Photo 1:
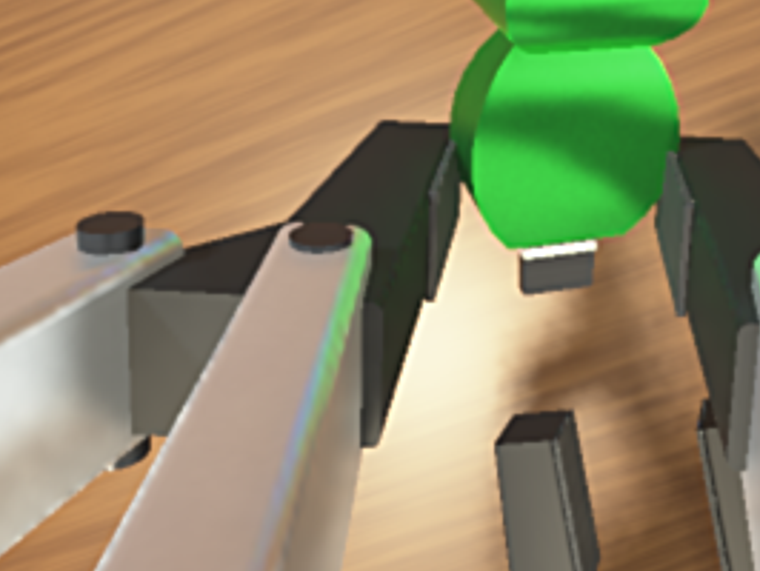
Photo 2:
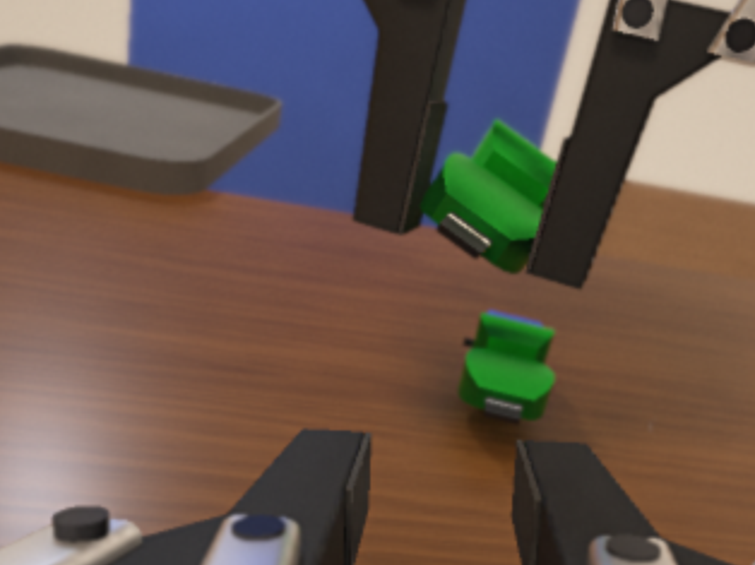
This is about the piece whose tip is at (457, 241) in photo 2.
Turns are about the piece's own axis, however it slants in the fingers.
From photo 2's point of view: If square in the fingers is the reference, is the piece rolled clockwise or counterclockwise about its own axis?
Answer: Clockwise

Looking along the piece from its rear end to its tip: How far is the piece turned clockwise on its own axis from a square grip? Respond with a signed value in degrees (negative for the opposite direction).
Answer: -20

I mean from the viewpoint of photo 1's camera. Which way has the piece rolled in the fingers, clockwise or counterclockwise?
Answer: Counterclockwise

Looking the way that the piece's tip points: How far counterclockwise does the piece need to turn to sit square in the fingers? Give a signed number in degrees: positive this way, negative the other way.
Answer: -20

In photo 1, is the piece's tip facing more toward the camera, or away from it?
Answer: Away
